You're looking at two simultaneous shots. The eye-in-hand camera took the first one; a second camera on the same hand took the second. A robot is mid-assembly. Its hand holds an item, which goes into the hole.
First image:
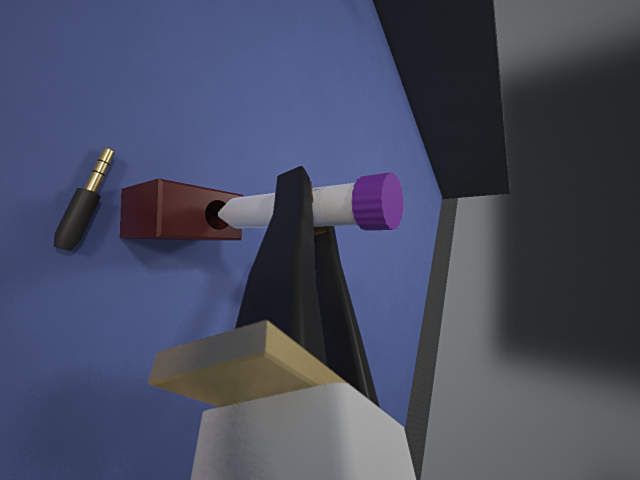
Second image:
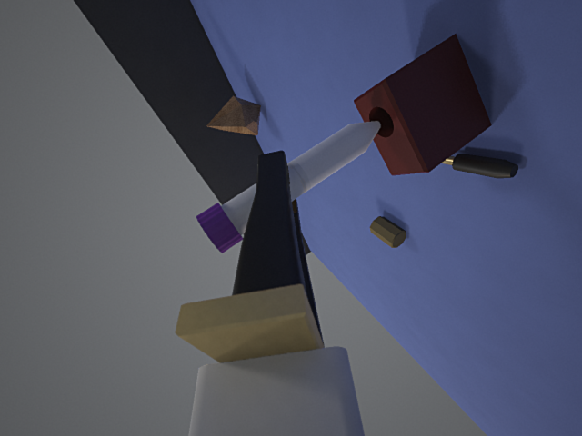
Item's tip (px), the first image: (221, 214)
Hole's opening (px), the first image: (218, 214)
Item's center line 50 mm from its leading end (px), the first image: (276, 210)
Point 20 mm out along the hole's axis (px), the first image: (238, 213)
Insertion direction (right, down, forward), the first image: [-0.80, 0.00, 0.60]
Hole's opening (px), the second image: (381, 122)
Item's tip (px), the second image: (377, 124)
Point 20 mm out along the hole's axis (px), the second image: (355, 139)
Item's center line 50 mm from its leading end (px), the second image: (311, 168)
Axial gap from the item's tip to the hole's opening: 2.3 mm
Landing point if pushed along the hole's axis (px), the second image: (380, 122)
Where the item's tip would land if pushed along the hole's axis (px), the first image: (218, 214)
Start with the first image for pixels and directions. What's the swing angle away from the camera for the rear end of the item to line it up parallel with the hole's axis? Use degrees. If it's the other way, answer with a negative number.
-0.6
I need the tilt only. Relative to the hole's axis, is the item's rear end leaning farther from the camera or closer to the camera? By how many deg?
Farther, 0.6 degrees
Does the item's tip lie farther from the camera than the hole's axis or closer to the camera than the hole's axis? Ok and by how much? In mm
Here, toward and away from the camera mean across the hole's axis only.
Farther, 0.1 mm
